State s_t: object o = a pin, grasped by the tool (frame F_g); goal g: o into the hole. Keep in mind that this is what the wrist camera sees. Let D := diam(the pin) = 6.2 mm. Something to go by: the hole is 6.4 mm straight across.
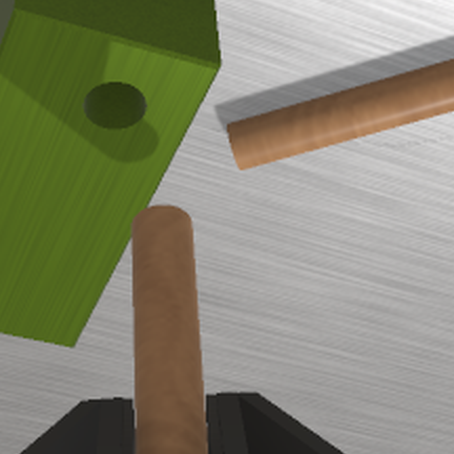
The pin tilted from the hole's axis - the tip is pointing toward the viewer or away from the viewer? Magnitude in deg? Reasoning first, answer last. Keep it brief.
Tip at (162, 226)
20 mm back along its center line: (169, 389)
If it were straight, that would be at (169, 388)
The difference has a component of 0.6 px away from the viewer
At about 6.74 px/mm, that's 0.6 / 6.74 = 0.1 mm
Its rear end leans asin(0.1 / 20) = 0° that way
Answer: 0 degrees
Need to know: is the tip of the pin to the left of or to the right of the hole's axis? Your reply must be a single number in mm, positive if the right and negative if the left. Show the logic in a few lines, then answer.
Tip at (162, 226), hole at (115, 106)
Gap along the axis ≈ 8.8 mm
Pushed straight in, it lands at (159, 165)
Its miss has a component of 42.2 px to the right
Scale that way ≈ 9.63 px/mm
Offset = 42.2 / 9.63 = 4.4 mm
Answer: +4.4
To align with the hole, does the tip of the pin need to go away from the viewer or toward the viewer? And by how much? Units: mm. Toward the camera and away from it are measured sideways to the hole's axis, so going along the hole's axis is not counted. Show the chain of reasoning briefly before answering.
Tip at (162, 226), hole at (115, 106)
Gap along the axis ≈ 8.8 mm
Pushed straight in, it lands at (159, 165)
Its miss has a component of 60.9 px away from the viewer
Scale that way ≈ 7.08 px/mm
Offset = 60.9 / 7.08 = 8.6 mm
Answer: 8.6 mm toward
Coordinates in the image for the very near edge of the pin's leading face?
(161, 204)
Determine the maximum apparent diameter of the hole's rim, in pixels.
63
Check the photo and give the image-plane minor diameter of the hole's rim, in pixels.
47
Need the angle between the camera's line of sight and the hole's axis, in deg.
41
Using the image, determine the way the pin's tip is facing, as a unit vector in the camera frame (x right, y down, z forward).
[-0.04, -0.67, 0.74]
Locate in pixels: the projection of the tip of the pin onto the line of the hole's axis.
(115, 166)
